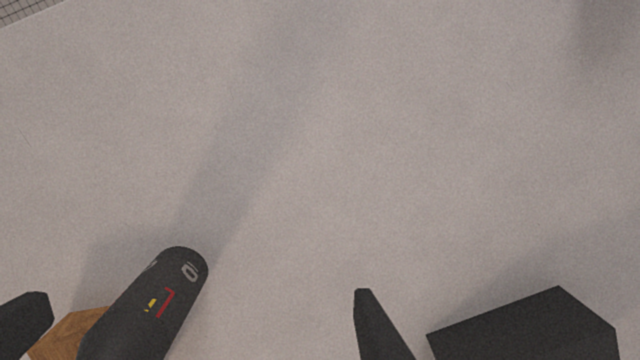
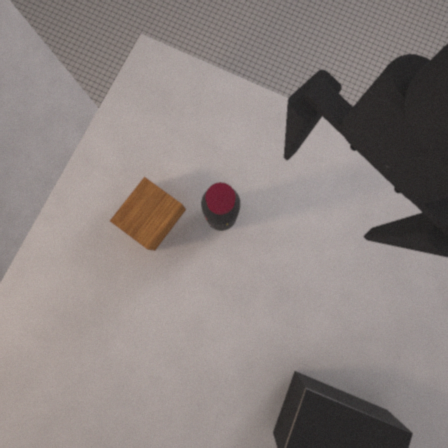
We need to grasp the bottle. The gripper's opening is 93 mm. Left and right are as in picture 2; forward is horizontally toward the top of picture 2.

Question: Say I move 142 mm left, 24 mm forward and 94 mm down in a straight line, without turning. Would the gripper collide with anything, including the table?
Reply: Yes.
